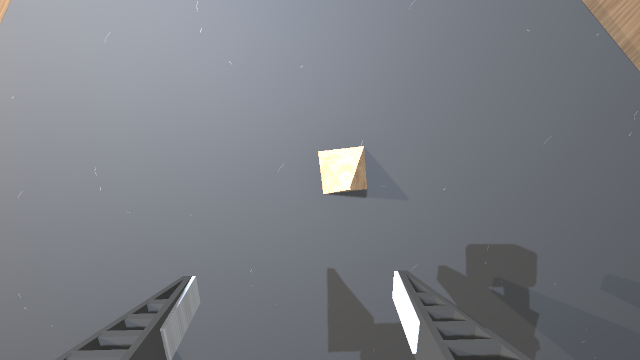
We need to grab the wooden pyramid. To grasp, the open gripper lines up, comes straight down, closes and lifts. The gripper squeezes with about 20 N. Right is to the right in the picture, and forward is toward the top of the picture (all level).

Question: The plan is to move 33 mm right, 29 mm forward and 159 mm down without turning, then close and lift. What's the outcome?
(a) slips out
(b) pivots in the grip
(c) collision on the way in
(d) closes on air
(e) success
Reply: d
